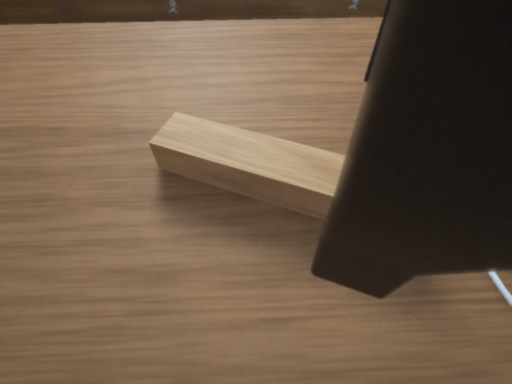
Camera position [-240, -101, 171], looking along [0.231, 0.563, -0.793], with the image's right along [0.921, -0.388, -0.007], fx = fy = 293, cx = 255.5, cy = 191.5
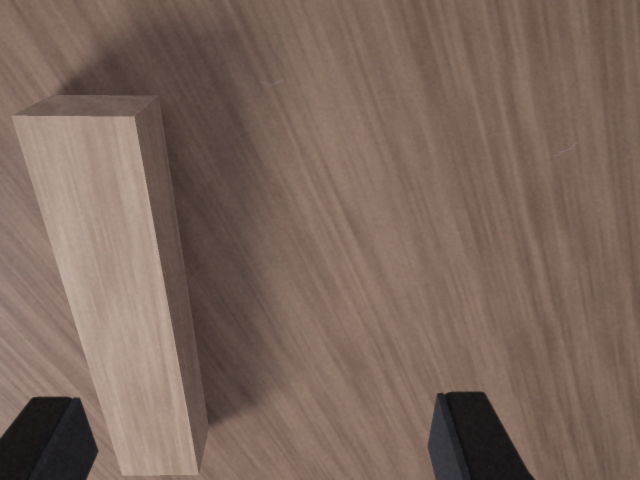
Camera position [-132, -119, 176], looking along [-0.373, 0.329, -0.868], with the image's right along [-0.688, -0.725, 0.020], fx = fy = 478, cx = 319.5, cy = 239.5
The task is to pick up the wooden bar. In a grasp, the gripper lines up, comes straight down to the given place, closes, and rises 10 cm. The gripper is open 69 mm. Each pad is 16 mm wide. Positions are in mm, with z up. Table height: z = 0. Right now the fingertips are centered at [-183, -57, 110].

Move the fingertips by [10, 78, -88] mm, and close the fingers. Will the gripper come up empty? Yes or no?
No

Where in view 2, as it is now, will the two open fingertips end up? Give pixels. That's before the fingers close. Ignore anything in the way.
[46, 323] and [217, 322]
